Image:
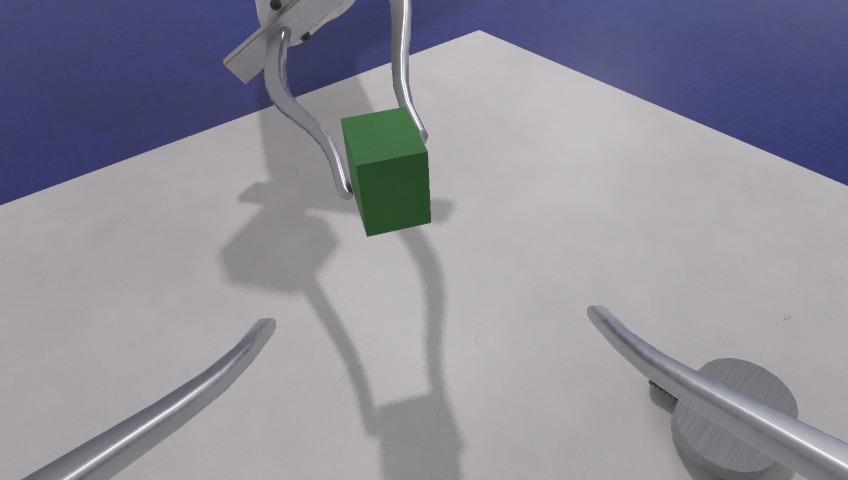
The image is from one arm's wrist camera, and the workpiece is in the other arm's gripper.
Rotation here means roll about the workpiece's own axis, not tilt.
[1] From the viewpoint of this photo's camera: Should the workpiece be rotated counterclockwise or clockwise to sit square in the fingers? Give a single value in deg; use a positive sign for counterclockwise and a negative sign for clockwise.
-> +32
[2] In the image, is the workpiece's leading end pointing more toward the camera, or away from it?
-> Toward
